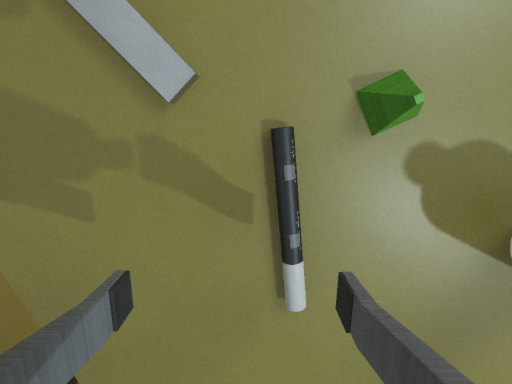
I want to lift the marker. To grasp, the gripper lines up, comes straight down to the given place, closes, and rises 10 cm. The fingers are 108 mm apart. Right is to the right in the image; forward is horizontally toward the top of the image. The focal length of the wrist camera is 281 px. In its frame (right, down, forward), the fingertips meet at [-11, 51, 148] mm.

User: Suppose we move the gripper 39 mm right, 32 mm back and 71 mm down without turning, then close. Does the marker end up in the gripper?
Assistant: Yes
